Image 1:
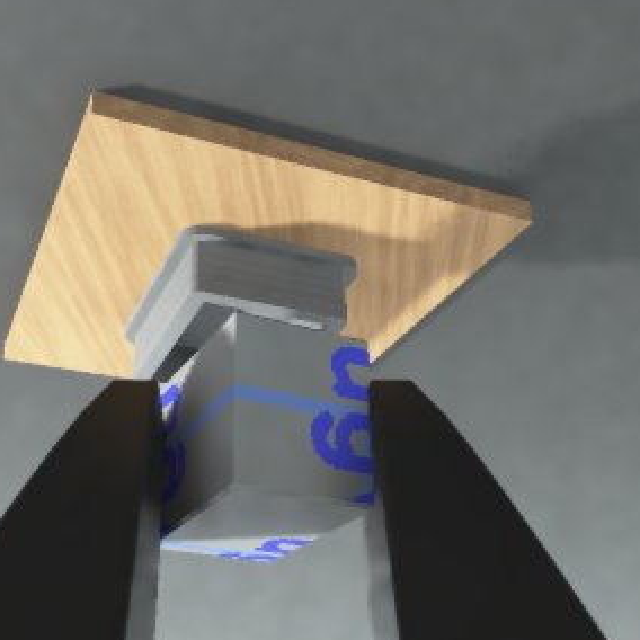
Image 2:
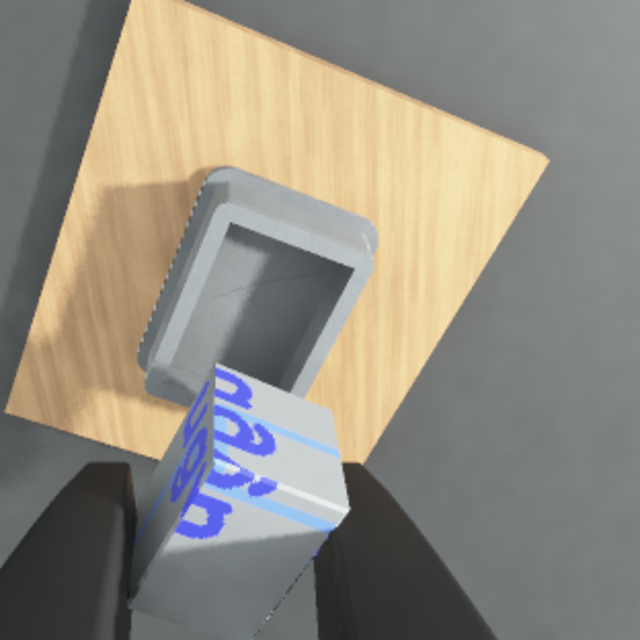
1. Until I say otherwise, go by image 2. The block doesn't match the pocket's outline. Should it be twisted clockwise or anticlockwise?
anticlockwise
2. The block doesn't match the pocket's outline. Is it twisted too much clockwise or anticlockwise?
clockwise
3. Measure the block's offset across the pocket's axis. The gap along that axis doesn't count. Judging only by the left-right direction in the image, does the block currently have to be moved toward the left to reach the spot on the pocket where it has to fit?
No
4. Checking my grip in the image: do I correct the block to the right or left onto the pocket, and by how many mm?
Right, 5 mm
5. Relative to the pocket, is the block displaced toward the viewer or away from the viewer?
Away from the viewer
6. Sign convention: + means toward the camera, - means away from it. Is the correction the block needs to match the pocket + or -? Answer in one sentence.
The correction is +.
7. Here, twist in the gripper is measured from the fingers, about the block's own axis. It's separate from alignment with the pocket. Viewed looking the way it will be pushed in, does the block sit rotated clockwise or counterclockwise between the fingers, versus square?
clockwise
